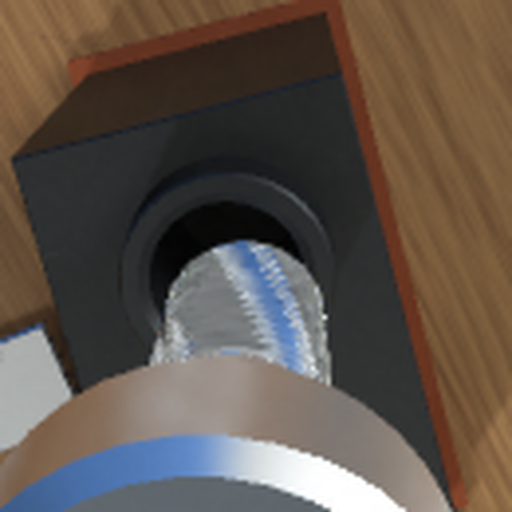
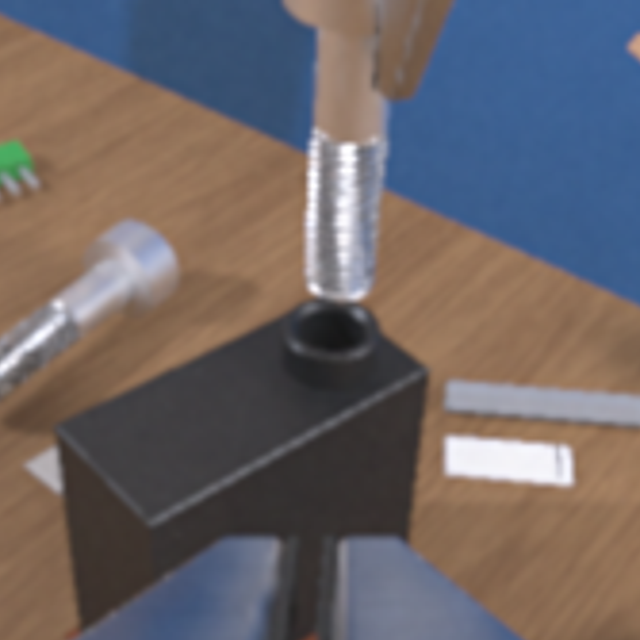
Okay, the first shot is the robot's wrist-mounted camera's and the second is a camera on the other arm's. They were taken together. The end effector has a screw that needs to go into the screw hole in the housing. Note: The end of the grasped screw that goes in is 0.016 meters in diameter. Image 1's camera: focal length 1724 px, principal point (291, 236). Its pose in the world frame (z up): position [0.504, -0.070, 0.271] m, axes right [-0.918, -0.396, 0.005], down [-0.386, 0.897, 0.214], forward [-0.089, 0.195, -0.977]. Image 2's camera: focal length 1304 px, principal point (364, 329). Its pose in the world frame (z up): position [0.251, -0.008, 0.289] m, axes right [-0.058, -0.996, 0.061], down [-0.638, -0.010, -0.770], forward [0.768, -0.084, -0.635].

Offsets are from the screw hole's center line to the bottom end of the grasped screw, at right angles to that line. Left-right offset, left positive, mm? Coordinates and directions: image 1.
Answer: -2.3 mm
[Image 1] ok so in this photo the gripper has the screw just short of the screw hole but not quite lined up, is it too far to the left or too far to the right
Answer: too far to the right
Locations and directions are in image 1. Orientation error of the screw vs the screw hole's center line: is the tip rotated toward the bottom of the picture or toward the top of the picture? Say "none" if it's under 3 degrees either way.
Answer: none
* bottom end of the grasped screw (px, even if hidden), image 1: (245, 316)
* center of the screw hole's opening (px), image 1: (226, 280)
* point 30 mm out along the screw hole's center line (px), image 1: (216, 359)
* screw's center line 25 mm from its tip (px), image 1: (237, 389)
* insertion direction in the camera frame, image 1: [0.00, -0.21, 0.98]
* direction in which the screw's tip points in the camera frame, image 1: [0.00, -0.20, 0.98]
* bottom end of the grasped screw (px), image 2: (339, 281)
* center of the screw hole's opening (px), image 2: (331, 326)
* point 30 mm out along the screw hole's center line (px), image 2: (337, 223)
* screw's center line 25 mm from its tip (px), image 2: (345, 190)
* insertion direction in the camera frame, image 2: [-0.06, 0.77, 0.63]
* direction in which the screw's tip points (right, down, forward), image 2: [-0.07, 0.78, 0.63]
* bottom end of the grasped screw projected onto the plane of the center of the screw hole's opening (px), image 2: (336, 331)
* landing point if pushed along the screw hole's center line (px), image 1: (248, 280)
